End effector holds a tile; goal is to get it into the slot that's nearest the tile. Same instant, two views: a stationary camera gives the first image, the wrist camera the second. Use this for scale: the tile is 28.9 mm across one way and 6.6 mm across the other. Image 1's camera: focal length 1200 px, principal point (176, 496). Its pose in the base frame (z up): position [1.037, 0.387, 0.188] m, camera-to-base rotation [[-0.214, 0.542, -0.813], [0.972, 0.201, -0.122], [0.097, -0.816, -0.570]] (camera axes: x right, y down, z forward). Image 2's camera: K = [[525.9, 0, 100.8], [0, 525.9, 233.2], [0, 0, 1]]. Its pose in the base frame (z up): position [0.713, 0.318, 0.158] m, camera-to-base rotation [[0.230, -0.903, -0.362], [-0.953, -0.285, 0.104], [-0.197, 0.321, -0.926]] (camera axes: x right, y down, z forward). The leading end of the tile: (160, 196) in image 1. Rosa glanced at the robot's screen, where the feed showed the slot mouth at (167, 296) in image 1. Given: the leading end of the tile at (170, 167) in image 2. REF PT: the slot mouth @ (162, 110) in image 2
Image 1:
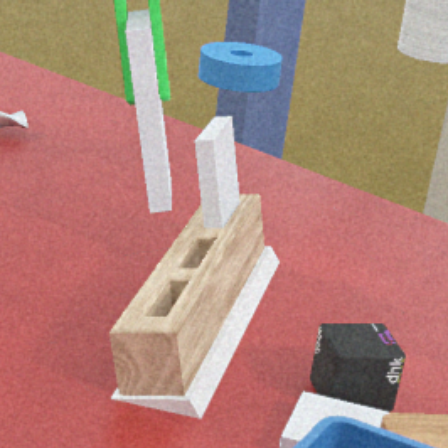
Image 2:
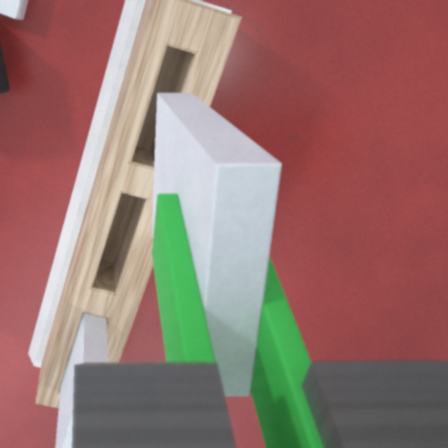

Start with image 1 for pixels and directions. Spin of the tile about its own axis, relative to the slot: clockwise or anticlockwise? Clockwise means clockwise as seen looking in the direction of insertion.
anticlockwise
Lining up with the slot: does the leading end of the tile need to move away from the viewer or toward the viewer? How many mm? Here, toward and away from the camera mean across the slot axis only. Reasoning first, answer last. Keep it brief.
Tip at (160, 196), slot at (167, 296)
Gap along the axis ≈ 29.8 mm
Pushed straight in, it lands at (172, 288)
Its miss has a component of 7.4 px away from the viewer
Scale that way ≈ 1.19 px/mm
Offset = 7.4 / 1.19 = 6.2 mm
Answer: 6.2 mm toward
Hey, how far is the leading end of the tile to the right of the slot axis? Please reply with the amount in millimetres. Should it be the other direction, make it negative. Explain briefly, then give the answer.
Tip at (160, 196), slot at (167, 296)
Gap along the axis ≈ 29.8 mm
Pushed straight in, it lands at (172, 288)
Its miss has a component of 6.2 px to the right
Scale that way ≈ 3.16 px/mm
Offset = 6.2 / 3.16 = 2.0 mm
Answer: 2.0
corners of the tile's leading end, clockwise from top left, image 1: (150, 184), (171, 181), (172, 210), (150, 213)
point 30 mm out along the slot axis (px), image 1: (155, 203)
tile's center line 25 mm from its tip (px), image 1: (150, 114)
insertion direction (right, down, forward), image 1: [0.12, 0.85, 0.52]
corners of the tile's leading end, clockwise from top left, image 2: (157, 93), (191, 93), (182, 233), (151, 233)
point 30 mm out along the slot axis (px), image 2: (181, 135)
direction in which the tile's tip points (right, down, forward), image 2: [-0.02, -0.38, 0.92]
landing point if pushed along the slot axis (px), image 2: (154, 135)
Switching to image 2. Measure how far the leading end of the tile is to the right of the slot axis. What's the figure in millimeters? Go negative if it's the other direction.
-1.7
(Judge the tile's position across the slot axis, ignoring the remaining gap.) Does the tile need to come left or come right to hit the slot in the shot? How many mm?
Right, 1.7 mm
